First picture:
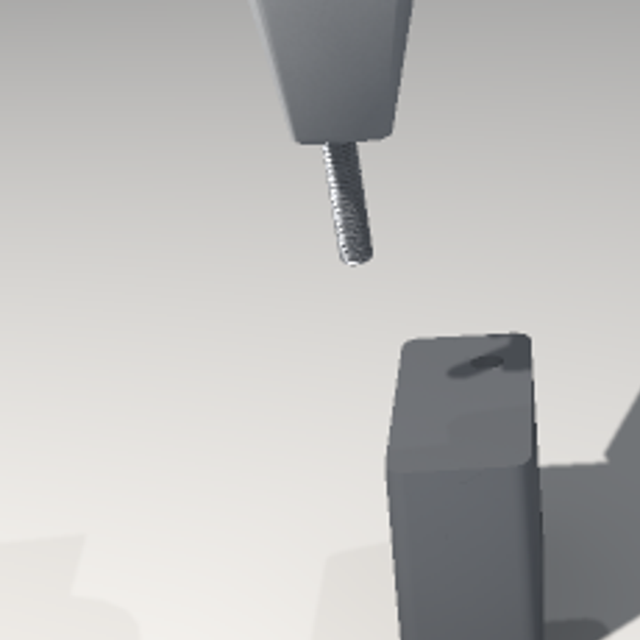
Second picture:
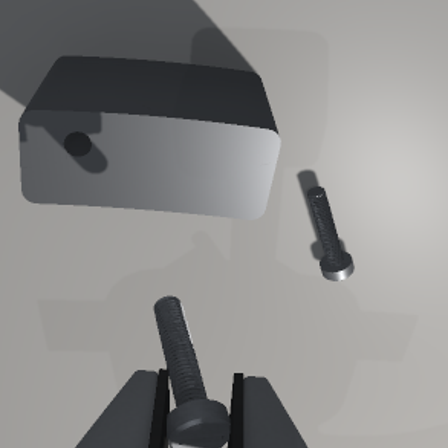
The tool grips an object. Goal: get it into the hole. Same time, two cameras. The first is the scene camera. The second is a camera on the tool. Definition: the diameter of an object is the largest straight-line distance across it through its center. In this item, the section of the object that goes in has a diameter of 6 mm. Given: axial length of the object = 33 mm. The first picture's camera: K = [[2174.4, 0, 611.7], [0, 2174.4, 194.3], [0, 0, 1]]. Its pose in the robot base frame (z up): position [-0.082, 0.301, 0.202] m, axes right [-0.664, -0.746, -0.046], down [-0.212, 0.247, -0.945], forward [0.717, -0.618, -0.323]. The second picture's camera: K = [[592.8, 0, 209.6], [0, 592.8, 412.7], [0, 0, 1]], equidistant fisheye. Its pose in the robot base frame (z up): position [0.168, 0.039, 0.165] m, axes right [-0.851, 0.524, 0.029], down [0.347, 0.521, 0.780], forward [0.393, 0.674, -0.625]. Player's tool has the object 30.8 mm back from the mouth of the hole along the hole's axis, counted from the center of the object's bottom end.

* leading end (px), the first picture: [356, 256]
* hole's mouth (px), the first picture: [487, 362]
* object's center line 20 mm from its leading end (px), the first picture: [341, 155]
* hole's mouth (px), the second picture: [77, 144]
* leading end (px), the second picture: [167, 305]
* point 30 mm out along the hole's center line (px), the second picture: [53, 213]
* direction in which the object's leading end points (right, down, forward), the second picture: [-0.22, -0.80, 0.56]
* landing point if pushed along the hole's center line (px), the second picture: [170, 224]
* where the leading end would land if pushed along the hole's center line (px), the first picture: [371, 419]
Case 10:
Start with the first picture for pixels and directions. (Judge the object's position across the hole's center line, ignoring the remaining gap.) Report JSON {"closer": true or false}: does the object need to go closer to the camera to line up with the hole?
{"closer": false}
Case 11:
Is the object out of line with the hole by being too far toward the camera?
Yes
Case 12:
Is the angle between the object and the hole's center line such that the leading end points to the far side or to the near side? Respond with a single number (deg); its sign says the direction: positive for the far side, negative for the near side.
11
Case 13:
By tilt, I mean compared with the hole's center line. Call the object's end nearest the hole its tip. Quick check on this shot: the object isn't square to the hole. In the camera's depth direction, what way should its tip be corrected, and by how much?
Toward the camera, 11°
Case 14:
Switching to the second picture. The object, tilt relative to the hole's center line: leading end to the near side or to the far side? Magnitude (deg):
near side, 1°
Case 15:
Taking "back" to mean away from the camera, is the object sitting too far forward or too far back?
too far back
